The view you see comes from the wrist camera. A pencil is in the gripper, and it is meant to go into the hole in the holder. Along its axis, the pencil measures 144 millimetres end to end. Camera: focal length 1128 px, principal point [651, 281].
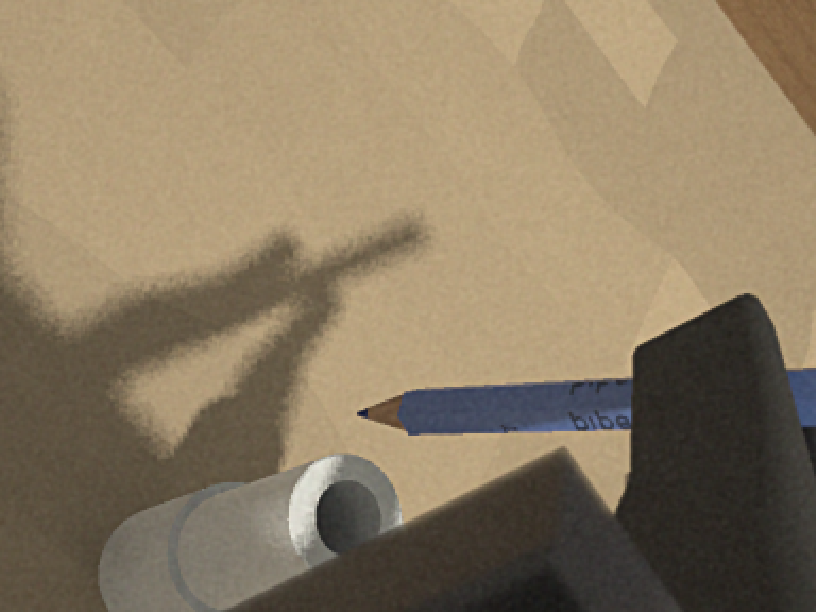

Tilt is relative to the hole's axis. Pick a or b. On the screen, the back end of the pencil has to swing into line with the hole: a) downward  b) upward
b

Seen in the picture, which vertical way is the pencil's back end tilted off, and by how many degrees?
Down, 13°

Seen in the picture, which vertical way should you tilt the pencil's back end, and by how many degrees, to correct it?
Up, 13°

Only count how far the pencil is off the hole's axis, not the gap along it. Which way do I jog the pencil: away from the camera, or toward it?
away

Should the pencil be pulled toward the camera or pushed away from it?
pushed

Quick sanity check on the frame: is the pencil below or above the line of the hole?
Above

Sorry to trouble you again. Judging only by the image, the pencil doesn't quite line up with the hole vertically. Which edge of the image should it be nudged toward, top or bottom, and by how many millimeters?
Bottom, 15.3 mm

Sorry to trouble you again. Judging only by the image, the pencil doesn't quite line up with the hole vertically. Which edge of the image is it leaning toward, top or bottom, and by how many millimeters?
Top, 15.3 mm

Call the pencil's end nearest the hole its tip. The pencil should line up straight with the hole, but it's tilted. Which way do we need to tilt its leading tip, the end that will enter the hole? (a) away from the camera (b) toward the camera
a
